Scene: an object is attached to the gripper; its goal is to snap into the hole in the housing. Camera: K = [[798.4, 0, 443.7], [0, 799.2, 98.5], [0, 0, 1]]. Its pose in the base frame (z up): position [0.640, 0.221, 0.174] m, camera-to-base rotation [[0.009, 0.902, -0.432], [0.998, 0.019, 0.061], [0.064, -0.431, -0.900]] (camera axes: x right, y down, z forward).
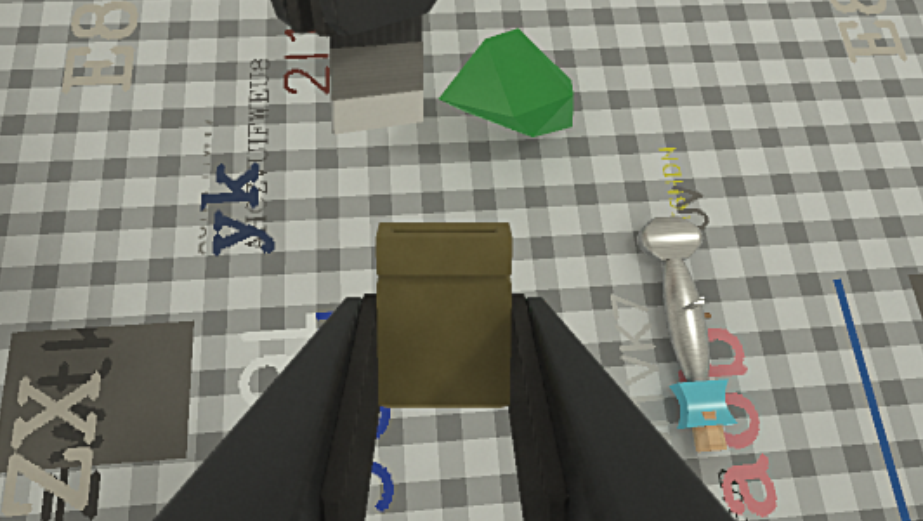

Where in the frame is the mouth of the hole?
(444, 229)
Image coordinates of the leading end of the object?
(379, 127)
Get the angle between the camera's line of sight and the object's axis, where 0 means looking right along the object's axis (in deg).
77
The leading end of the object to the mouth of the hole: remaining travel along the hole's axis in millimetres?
13.8 mm
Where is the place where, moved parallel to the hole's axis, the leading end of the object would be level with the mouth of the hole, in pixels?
(380, 235)
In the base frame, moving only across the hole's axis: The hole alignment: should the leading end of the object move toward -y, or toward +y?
+y
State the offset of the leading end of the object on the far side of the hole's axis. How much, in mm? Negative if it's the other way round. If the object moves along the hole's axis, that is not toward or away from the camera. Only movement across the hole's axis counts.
-1.9
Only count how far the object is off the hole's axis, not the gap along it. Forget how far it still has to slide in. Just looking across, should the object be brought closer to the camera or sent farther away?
farther away
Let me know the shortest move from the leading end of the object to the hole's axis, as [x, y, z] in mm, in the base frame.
[-1.2, 8.0, -1.3]
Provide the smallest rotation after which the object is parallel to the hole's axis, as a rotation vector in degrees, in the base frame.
[0, 0, 0]
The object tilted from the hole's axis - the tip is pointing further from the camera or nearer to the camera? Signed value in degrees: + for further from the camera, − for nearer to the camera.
0
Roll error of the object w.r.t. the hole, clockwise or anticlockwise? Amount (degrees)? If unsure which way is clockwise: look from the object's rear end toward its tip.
33° anticlockwise
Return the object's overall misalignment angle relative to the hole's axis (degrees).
0
